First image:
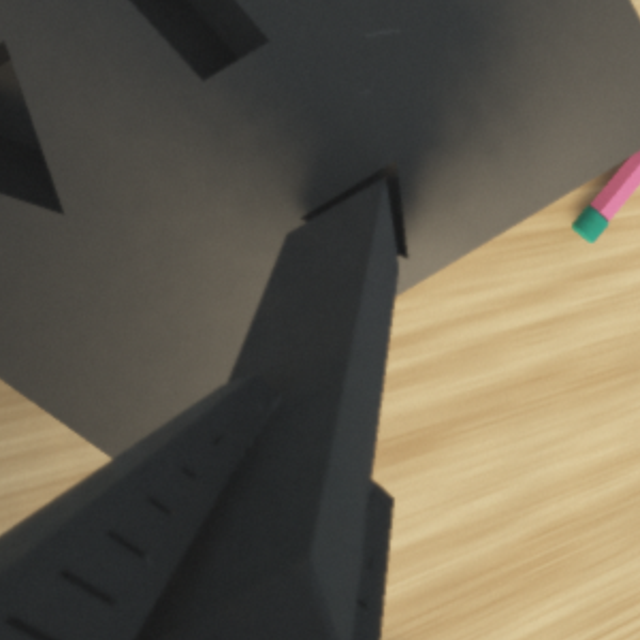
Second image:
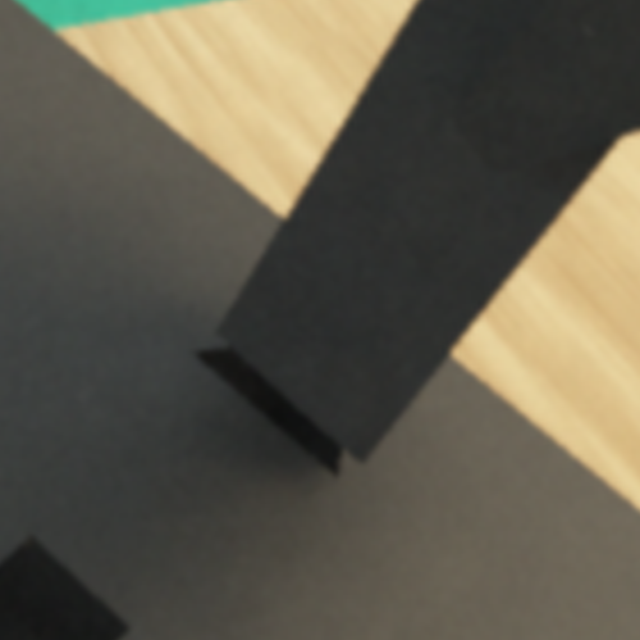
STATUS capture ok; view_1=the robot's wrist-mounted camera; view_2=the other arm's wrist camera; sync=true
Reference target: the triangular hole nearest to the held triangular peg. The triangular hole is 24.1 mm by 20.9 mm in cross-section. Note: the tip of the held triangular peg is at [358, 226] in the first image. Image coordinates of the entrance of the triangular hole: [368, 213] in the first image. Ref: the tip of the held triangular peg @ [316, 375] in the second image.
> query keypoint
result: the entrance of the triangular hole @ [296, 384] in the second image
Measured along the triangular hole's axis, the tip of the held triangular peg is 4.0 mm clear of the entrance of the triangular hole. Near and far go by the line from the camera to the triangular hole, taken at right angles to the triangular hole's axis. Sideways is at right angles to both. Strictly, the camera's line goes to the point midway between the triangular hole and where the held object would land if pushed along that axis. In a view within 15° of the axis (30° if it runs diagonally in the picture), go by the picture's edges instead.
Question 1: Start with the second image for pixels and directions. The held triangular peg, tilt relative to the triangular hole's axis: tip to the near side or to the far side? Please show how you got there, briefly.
Tip at [316, 375]
30 mm back along its center line: [432, 209]
If it were straight, that would be at [404, 219]
The difference has a component of 24.4 px to the far side
At about 6.42 px/mm, that's 24.4 / 6.42 = 3.8 mm
Its rear end leans asin(3.8 / 30) = 7° that way, so its tip points to the near side
Answer: Near side
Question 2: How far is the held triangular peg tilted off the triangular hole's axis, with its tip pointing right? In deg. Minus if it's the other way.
-4
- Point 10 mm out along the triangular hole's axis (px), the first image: [359, 236]
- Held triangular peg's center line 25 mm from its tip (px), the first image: [338, 309]
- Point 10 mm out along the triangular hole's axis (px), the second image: [322, 338]
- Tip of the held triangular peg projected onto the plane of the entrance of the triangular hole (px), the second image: [306, 392]
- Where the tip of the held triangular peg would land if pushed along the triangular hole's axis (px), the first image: [362, 217]
